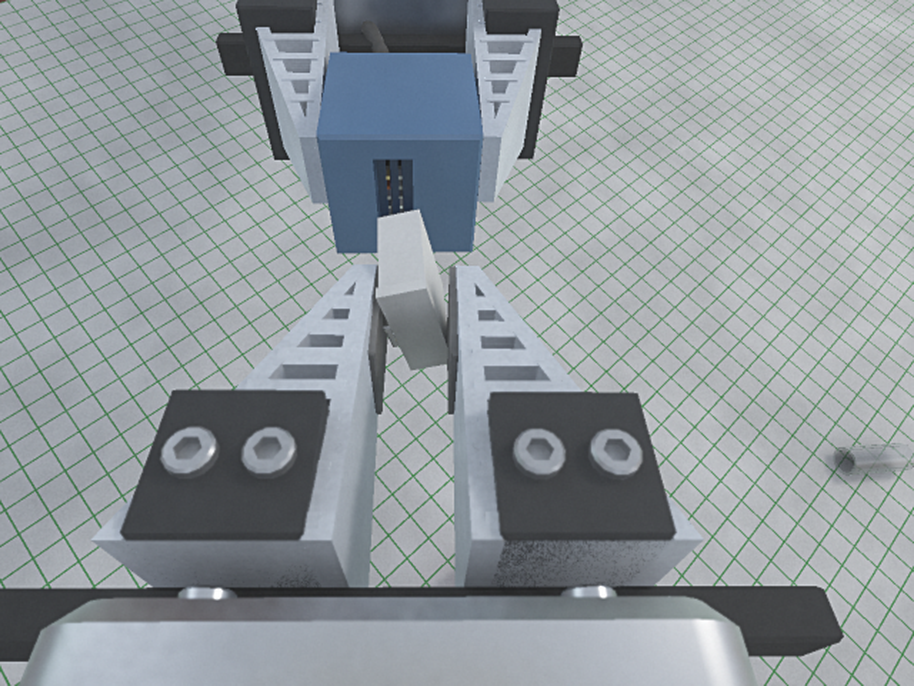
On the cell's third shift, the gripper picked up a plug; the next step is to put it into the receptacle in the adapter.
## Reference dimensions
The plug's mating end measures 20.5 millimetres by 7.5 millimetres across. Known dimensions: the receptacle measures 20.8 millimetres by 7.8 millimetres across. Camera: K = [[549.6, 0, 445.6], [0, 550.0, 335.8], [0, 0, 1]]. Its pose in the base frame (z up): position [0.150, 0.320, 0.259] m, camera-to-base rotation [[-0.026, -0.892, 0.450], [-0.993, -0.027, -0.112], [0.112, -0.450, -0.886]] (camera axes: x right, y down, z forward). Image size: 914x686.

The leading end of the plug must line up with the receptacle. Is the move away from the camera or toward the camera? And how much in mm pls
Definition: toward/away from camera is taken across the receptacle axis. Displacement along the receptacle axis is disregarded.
away, 2.3 mm
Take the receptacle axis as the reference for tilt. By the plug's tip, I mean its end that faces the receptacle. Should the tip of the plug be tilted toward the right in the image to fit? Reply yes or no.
yes
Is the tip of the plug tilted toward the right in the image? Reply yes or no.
no
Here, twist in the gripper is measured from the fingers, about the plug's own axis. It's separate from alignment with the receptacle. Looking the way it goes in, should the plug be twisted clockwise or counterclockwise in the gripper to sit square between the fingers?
It should be twisted clockwise in the gripper.
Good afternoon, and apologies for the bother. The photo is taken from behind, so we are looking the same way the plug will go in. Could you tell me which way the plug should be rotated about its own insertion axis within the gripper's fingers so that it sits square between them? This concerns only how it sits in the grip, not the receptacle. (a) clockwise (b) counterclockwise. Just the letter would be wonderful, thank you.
a
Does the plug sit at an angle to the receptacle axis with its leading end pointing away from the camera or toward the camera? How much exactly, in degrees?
toward, 2.0°
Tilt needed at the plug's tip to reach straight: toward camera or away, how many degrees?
Away, 2.0°
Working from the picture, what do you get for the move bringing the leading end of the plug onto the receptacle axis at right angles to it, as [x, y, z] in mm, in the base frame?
[-0.5, 3.4, -2.4]
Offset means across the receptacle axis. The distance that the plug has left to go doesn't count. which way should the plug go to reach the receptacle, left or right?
left
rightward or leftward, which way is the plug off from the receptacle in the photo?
rightward
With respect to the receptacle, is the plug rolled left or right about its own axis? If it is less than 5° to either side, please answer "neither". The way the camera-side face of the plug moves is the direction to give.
left
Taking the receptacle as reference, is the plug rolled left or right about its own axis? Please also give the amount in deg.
left, 13.0°
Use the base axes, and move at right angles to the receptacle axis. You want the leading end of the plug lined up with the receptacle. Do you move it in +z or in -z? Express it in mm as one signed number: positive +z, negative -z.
-2.4
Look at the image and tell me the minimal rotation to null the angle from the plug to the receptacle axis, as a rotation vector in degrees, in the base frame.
[0, 2, -2]
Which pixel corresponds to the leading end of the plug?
(412, 252)
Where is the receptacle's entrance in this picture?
(395, 202)
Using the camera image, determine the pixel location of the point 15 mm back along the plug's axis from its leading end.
(416, 315)
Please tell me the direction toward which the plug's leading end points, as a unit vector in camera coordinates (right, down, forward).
[-0.08, -0.81, 0.58]
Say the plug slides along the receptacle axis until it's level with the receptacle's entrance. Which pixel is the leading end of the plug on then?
(411, 193)
